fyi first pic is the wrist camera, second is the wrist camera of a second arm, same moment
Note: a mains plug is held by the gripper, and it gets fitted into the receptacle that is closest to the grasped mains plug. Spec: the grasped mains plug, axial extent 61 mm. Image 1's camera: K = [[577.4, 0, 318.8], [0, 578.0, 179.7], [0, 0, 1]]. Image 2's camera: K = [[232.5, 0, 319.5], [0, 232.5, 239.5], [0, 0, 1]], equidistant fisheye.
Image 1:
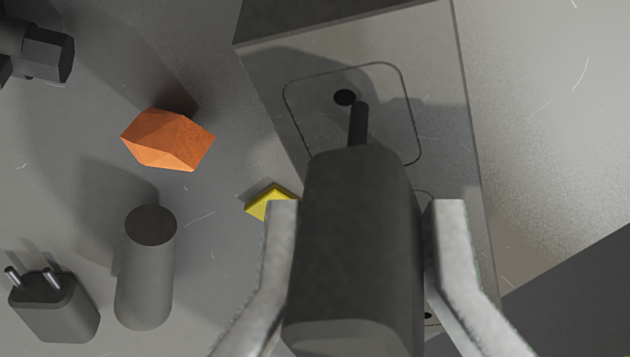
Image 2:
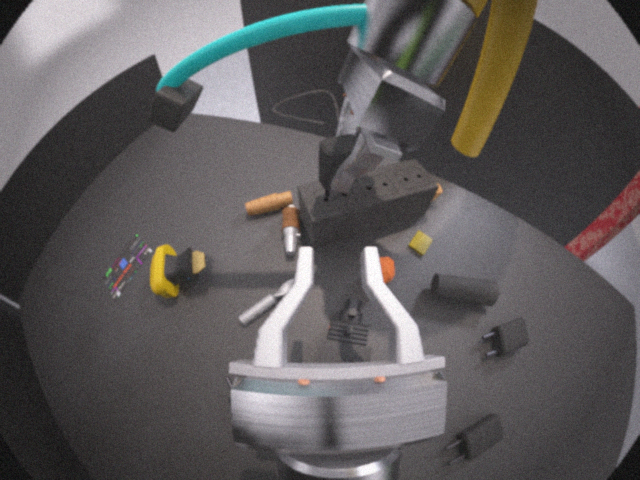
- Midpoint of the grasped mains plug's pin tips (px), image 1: (371, 133)
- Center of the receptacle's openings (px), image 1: (354, 125)
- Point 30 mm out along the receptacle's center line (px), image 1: (353, 221)
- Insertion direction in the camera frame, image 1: [0.05, -0.76, 0.65]
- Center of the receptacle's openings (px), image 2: (335, 197)
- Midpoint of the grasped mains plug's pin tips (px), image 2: (336, 192)
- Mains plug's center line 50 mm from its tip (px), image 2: (340, 153)
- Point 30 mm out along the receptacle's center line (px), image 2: (336, 173)
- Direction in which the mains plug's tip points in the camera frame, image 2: [-0.02, 0.47, 0.88]
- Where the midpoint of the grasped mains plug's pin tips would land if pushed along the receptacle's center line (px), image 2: (336, 193)
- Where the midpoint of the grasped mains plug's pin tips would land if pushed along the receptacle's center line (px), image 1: (371, 129)

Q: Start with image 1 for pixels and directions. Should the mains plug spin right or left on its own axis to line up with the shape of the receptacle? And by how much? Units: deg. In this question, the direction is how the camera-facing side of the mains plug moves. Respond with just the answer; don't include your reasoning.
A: Right, 3°

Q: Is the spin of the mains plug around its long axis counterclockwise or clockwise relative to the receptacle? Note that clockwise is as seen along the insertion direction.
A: Counterclockwise

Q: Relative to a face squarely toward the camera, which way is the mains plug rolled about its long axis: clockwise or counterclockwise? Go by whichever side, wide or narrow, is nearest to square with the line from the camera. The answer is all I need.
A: Counterclockwise

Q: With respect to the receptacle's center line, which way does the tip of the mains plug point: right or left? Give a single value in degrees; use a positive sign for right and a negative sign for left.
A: 3

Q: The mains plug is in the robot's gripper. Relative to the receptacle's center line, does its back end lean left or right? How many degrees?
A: Left, 3°

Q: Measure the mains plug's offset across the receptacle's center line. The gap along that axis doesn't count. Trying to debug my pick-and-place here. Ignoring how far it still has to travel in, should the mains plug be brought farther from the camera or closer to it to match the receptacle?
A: Closer

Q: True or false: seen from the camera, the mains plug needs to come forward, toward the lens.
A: True

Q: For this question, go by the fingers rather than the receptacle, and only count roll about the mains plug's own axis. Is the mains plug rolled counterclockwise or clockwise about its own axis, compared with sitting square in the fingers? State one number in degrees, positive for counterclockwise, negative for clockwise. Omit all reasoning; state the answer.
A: 21

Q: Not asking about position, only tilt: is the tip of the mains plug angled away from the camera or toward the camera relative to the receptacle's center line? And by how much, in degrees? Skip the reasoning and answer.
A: Toward, 1°

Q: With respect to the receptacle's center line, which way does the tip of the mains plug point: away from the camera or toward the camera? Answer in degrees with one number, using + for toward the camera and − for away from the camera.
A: 1

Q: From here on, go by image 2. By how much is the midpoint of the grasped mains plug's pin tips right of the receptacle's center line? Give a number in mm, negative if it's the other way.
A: 0.5
